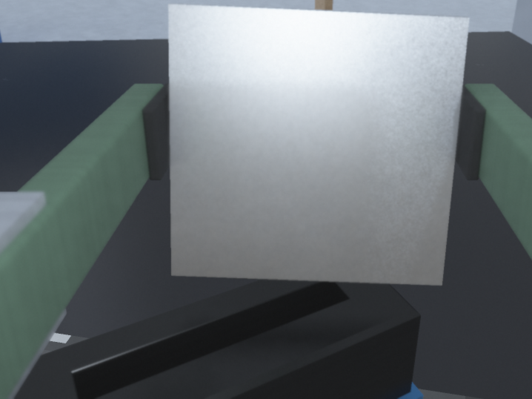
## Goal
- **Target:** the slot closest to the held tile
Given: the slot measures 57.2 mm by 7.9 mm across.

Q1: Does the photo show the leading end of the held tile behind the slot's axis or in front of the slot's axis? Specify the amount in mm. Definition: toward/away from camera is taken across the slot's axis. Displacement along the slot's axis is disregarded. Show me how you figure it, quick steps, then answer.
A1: Leading end at (307, 273), slot at (222, 331)
Gap along the axis ≈ 8.9 mm
Pushed straight in, it lands at (306, 306)
Its miss has a component of 21.3 px away from the viewer
Scale that way ≈ 3.43 px/mm
Offset = 21.3 / 3.43 = 6.2 mm
Answer: behind, 6.2 mm
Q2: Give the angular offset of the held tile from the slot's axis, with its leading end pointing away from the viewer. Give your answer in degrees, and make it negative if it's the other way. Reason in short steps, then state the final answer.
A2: If it were straight, the held tile would be seen about 51° from end-on
It's seen about 63° from end-on
Its tail end leans 63 - 51 = 12° away from the viewer, so its leading end points toward the viewer
Answer: -12
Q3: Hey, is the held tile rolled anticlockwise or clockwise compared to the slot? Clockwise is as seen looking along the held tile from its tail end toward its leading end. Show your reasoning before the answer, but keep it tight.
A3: Across its leading end, its midline runs from (174, 269) to (438, 278)
Matched to the slot, that would run from (177, 303) to (410, 250)
So it's rolled about 29° clockwise
Answer: clockwise
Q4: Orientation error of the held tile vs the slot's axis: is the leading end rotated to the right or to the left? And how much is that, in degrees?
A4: left, 2°
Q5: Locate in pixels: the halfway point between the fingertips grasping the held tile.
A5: (314, 114)
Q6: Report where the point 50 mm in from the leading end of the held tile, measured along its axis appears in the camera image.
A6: (318, 34)
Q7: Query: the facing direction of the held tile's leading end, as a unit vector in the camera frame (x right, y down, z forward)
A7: [-0.04, 0.98, 0.22]
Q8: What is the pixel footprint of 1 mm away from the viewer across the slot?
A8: 3.6
